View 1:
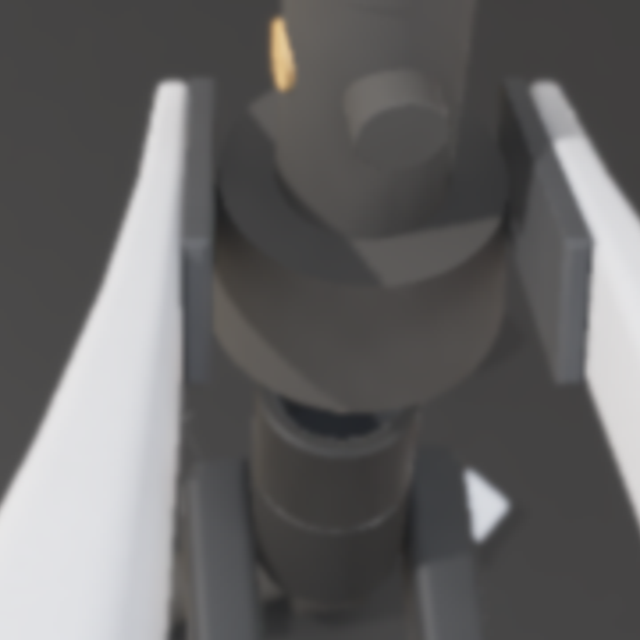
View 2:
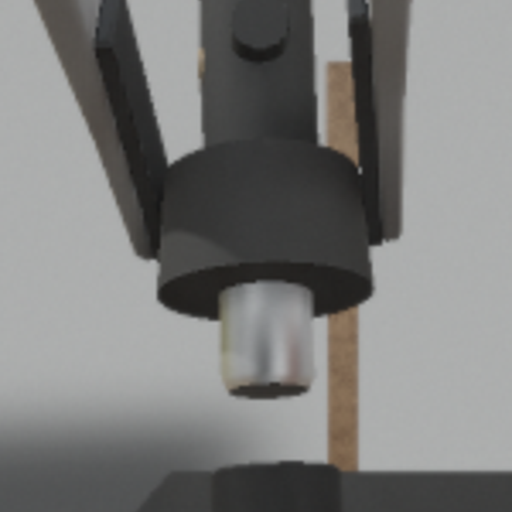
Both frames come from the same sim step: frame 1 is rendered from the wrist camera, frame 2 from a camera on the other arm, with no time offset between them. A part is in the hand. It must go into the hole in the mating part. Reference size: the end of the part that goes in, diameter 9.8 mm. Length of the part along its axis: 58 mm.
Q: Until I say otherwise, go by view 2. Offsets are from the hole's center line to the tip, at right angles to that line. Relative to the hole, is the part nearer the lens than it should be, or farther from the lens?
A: Nearer
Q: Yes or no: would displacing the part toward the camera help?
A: No
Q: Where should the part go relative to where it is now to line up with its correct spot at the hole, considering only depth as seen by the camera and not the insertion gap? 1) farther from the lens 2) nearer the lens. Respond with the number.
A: 1
